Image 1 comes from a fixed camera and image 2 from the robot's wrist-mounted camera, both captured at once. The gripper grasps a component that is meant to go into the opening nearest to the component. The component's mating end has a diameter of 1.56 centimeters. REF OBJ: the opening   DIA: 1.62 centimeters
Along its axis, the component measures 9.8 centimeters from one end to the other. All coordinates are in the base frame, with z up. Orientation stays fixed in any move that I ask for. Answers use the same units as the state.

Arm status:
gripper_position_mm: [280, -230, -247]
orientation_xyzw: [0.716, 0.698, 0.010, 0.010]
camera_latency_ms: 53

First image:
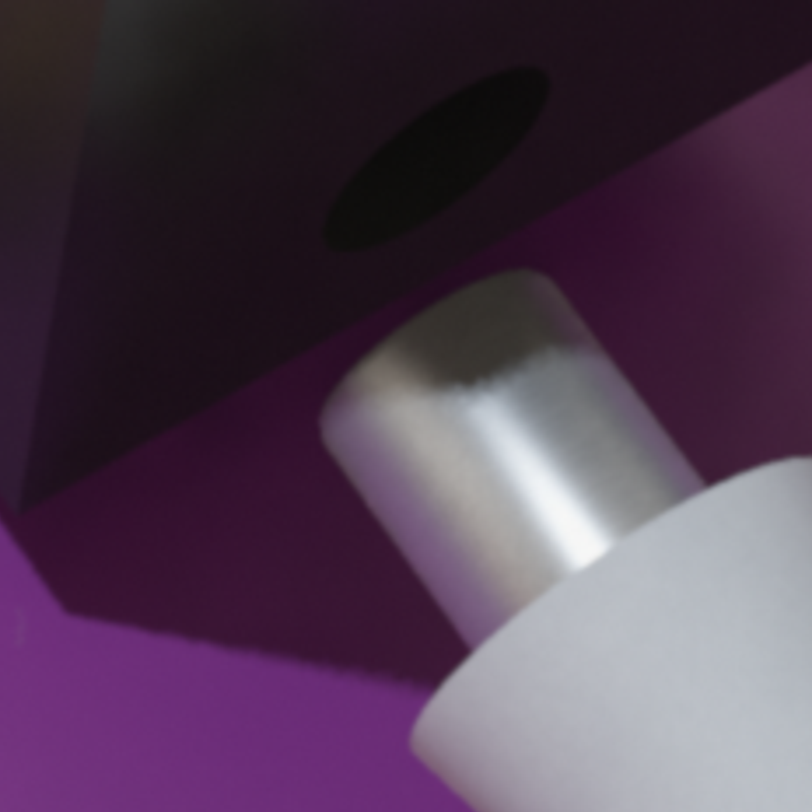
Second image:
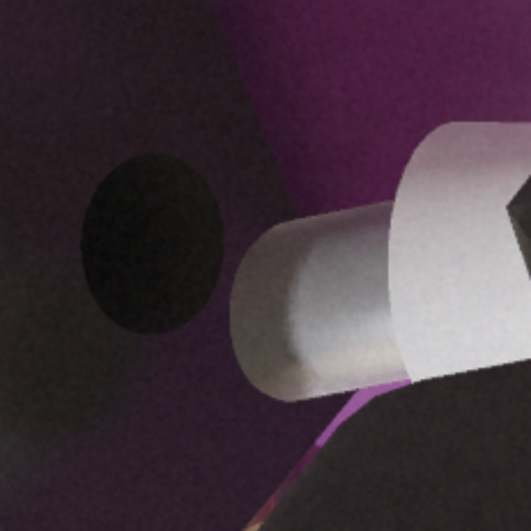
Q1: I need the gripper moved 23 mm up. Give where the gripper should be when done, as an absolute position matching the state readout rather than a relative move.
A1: [280, -230, -224]
